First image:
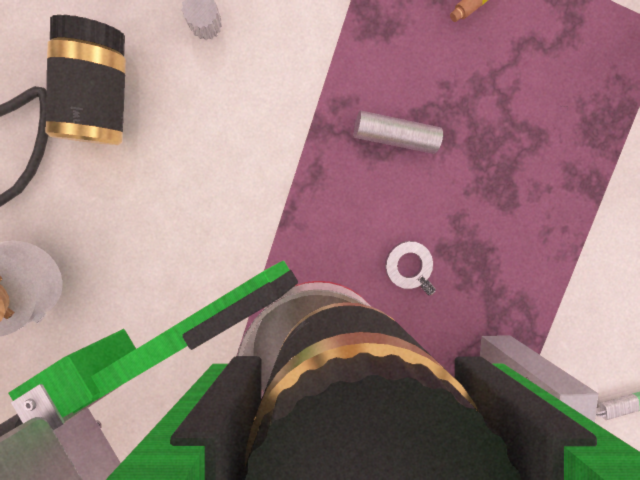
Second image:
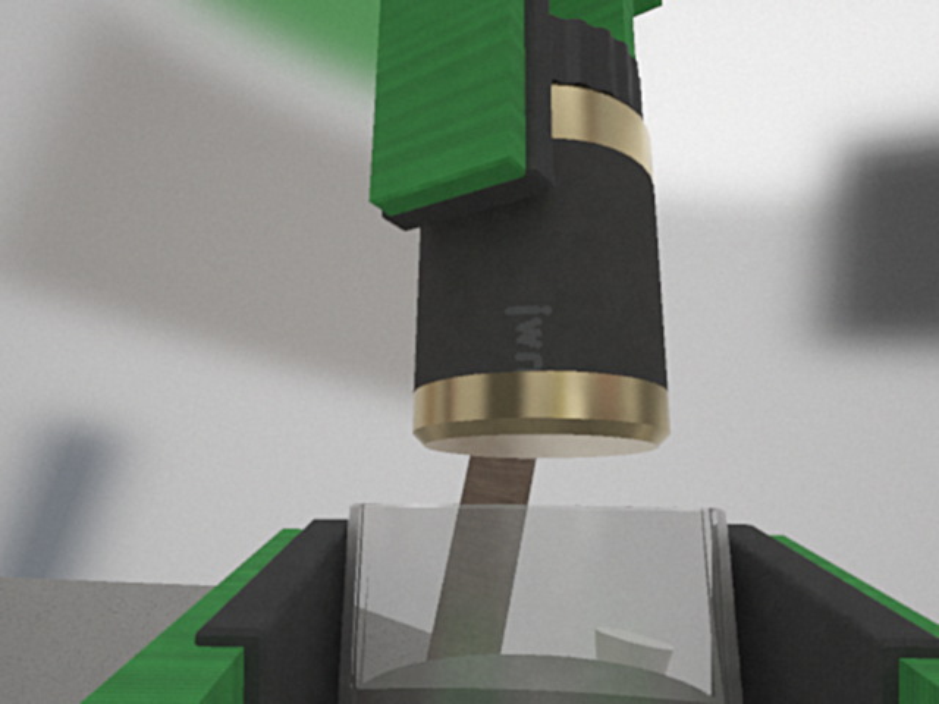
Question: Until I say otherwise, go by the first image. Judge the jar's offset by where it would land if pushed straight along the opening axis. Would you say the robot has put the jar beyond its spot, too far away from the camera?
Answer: No
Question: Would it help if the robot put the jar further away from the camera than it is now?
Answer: Yes
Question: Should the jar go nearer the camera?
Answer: No
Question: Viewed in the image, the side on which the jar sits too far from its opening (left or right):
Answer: Right
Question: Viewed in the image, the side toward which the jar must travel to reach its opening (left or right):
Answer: Left
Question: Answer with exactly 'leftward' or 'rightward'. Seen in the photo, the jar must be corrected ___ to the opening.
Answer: leftward
